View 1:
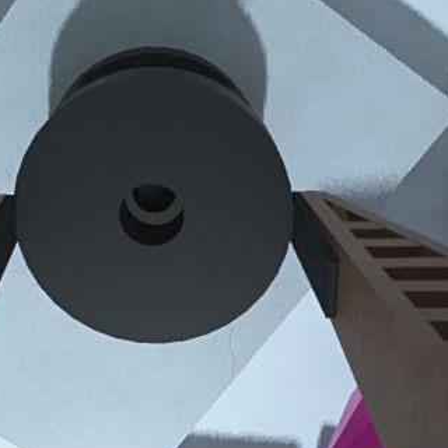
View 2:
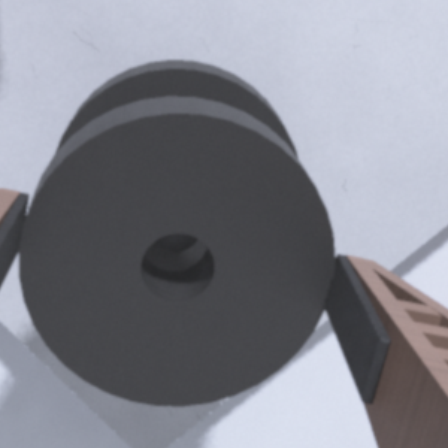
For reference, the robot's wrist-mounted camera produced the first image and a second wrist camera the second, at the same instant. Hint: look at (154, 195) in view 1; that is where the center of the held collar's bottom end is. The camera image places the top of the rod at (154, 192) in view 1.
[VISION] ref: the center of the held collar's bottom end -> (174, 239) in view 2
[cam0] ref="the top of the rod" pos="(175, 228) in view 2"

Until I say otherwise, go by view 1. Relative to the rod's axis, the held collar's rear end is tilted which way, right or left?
left
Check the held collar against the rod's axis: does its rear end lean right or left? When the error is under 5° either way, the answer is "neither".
neither
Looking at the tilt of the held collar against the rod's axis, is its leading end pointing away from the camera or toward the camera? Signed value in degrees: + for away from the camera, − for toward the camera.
1
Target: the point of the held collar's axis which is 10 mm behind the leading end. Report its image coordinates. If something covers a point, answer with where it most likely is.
(151, 215)
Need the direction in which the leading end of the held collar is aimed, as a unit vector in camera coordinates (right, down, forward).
[0.07, -0.23, 0.97]
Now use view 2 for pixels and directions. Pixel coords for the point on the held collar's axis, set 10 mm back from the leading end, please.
(177, 267)
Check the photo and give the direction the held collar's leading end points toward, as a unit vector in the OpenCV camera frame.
[-0.04, -0.30, 0.95]
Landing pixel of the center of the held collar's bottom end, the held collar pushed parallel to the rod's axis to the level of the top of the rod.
(174, 231)
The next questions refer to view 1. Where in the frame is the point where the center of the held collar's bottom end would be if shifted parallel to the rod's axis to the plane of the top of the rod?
(154, 189)
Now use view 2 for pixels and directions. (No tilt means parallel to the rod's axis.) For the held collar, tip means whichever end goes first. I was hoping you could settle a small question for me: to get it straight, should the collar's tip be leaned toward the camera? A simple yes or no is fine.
No
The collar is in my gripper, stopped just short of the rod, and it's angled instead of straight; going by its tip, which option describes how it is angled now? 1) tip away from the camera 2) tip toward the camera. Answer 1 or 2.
2
